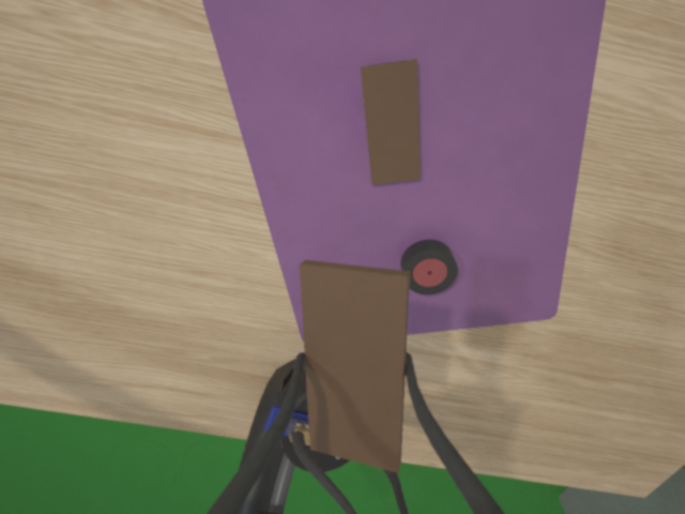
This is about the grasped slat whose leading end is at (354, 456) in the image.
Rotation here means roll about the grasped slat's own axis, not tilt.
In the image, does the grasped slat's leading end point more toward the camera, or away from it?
Away
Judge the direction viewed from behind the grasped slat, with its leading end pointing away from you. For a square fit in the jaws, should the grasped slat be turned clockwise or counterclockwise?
Counterclockwise
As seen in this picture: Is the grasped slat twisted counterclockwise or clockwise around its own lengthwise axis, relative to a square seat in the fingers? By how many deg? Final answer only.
Clockwise, 18 degrees
